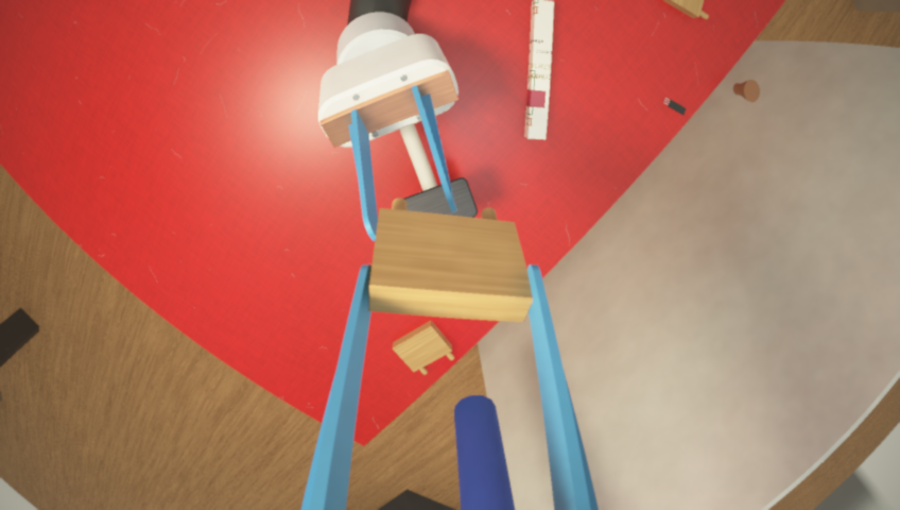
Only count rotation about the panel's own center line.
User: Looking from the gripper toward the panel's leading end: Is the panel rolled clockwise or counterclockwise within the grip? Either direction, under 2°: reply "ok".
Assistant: Clockwise

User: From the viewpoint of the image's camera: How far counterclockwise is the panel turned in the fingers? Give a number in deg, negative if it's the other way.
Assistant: -10

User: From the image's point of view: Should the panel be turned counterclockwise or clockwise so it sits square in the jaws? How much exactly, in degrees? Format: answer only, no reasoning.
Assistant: Counterclockwise, 10°

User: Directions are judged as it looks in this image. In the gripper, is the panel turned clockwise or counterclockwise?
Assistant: Clockwise
